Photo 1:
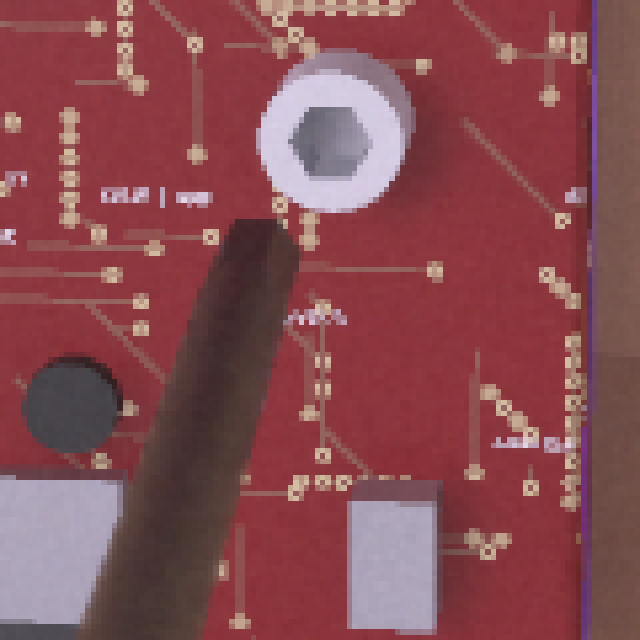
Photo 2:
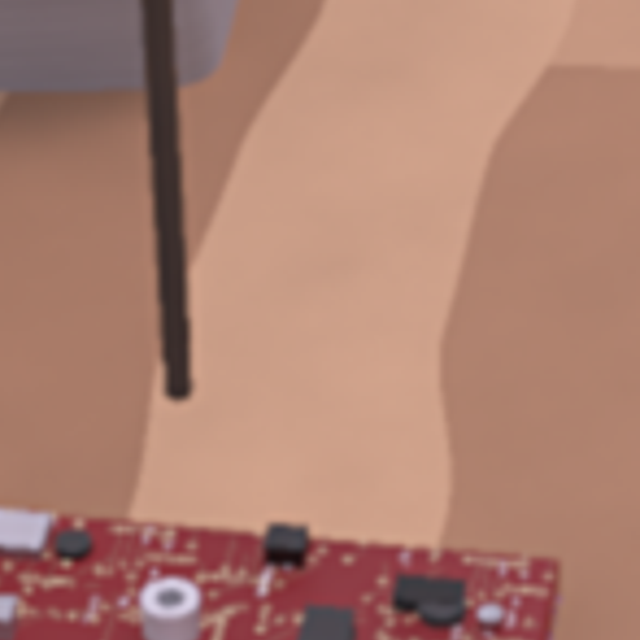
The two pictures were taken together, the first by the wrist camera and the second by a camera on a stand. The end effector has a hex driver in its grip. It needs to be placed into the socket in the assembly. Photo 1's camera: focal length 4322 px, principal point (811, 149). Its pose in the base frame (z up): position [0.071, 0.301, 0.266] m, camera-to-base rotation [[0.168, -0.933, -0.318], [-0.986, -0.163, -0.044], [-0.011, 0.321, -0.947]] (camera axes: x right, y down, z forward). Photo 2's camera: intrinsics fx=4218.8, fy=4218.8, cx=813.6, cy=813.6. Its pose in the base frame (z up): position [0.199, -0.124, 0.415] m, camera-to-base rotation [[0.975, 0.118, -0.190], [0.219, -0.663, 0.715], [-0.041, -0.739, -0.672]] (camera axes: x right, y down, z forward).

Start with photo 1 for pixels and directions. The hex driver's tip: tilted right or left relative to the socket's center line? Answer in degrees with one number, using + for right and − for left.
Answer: -3

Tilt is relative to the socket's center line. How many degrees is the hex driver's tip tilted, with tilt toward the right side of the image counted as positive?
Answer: -3°

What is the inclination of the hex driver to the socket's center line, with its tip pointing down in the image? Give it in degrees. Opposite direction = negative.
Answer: +1

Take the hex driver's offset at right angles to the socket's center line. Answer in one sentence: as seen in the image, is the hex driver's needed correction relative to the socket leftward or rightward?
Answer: Its needed correction is leftward.

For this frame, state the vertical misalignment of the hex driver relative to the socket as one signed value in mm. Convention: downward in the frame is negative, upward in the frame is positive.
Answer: +3.5 mm

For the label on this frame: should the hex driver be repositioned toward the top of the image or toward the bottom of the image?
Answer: Bottom
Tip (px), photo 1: (258, 253)
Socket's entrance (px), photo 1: (330, 142)
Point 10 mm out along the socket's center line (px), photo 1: (309, 184)
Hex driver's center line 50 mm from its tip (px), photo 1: (162, 564)
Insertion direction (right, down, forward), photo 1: [0.01, -0.23, 0.97]
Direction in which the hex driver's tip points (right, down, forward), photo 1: [-0.05, -0.21, 0.98]
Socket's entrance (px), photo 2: (170, 598)
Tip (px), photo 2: (178, 393)
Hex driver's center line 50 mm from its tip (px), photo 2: (162, 103)
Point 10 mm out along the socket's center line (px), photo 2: (166, 544)
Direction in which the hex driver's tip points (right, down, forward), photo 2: [-0.07, 0.69, 0.72]
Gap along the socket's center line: 3.83 cm
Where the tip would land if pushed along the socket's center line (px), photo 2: (192, 604)
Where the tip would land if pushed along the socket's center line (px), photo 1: (346, 84)
